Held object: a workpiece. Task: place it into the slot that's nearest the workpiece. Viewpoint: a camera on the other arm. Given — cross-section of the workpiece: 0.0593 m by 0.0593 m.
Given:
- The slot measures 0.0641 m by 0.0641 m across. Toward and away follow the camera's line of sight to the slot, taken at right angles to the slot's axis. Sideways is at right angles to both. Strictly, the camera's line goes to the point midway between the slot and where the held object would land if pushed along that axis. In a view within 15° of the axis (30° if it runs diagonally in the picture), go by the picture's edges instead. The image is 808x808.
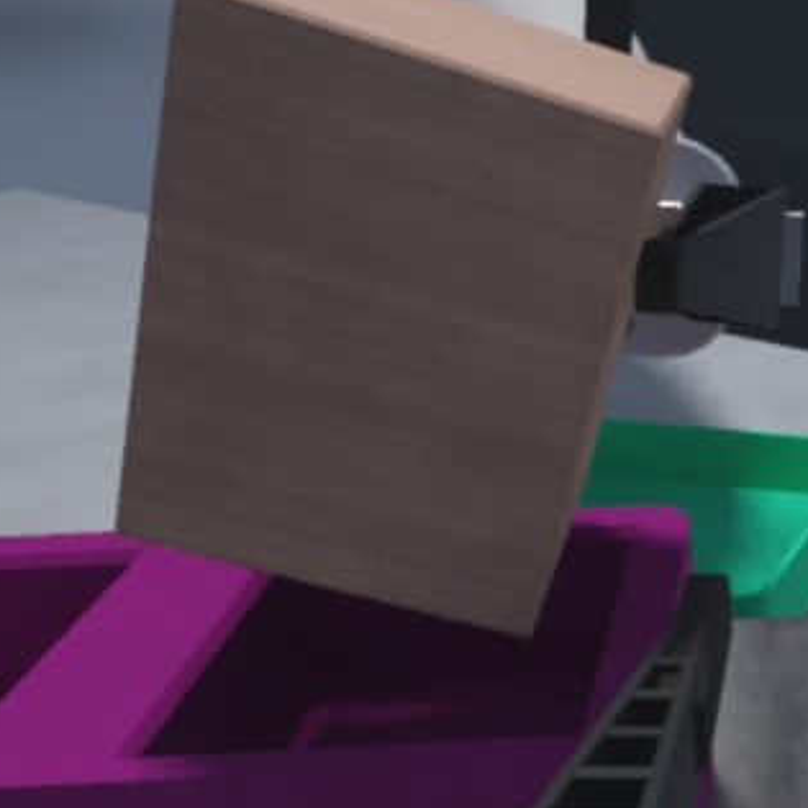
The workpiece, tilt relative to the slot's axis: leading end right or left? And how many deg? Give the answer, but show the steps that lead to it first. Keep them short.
Leading end at (383, 507)
50 mm back along its center line: (441, 218)
If it were straight, that would be at (318, 204)
The difference has a component of 117.5 px right
At about 7.01 px/mm, that's 117.5 / 7.01 = 16.8 mm
Its upper end leans asin(16.8 / 50) = 20° that way, so its leading end points left
Answer: Left, 20 deg

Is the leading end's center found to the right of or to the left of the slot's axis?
Left

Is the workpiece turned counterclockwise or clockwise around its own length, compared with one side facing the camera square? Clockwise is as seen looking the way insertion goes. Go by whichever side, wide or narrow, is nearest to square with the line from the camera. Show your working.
Across its leading end, its midline runs from (203, 459) to (555, 553)
Square to the camera, that would run from (193, 472) to (557, 539)
So it's rolled about 10° clockwise
Answer: Clockwise

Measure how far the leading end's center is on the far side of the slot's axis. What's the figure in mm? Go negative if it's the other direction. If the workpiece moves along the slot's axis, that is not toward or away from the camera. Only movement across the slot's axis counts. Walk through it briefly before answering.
Leading end at (383, 507), slot at (414, 624)
Gap along the axis ≈ 17.6 mm
Pushed straight in, it lands at (403, 599)
Its miss has a component of 26.6 px to the far side
Scale that way ≈ 2.76 px/mm
Offset = 26.6 / 2.76 = 9.6 mm
Answer: 9.6
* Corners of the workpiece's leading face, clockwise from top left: (122, 536), (266, 399), (579, 485), (525, 637)
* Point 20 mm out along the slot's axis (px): (390, 516)
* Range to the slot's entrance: 23.2 cm
